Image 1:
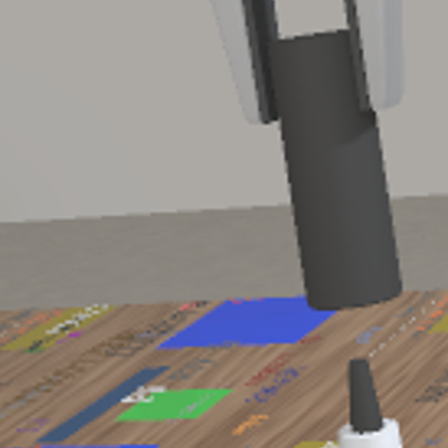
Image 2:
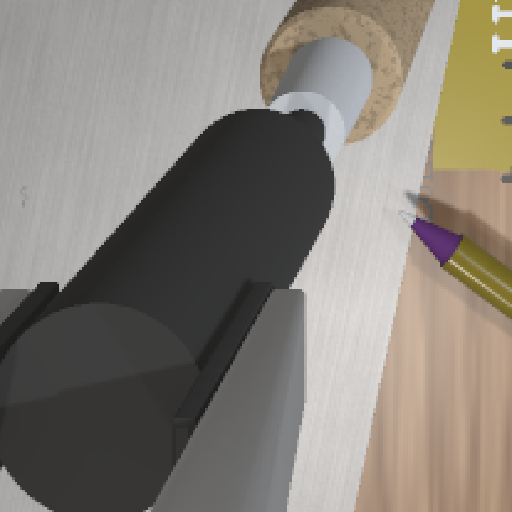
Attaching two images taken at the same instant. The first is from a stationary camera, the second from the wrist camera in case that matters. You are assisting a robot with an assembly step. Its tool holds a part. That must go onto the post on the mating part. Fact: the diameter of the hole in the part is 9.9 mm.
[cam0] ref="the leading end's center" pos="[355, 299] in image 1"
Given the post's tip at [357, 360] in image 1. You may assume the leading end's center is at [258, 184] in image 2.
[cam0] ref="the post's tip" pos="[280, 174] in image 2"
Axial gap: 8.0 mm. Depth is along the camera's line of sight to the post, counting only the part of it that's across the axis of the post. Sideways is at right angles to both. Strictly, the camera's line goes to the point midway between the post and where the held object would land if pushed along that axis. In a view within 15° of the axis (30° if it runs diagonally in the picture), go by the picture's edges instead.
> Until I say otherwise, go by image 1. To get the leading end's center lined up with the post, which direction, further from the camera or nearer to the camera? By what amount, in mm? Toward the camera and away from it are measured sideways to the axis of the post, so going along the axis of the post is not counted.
Nearer, 2.4 mm
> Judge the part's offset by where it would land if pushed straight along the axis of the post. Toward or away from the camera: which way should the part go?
Toward the camera
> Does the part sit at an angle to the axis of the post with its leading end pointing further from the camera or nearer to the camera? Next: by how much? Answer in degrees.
Nearer, 4°
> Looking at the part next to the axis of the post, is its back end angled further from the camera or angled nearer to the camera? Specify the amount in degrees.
Further, 4°
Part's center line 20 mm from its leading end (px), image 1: [333, 157]
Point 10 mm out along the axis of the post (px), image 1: [347, 290]
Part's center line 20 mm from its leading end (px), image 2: [185, 288]
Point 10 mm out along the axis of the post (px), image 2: [254, 224]
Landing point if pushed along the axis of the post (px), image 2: [279, 146]
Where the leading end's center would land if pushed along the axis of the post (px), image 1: [363, 355]
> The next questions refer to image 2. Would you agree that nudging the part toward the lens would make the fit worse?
Yes
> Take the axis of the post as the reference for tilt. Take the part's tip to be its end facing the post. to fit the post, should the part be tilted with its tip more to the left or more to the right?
left
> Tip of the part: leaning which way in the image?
Right
